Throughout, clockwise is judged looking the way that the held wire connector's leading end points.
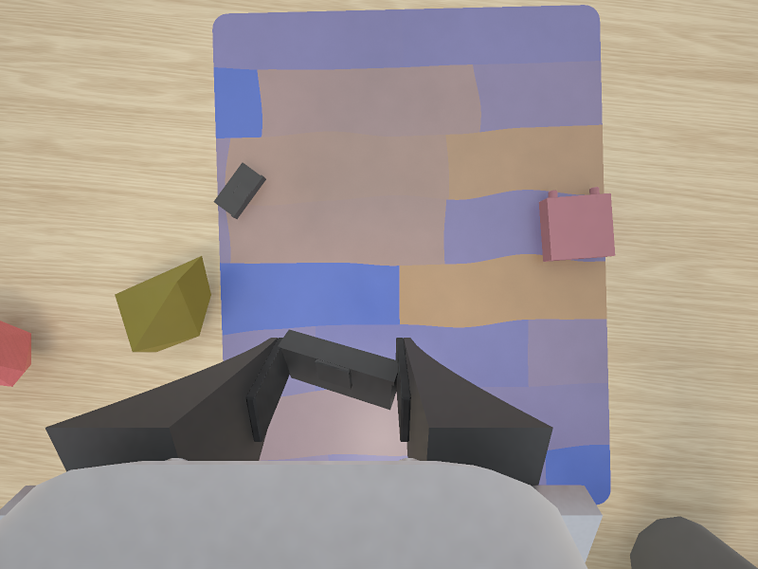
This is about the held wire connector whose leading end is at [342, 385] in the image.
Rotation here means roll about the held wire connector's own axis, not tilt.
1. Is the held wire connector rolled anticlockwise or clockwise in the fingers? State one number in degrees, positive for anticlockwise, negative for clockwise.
-19
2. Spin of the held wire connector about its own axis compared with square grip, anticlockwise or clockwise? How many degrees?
clockwise, 19°
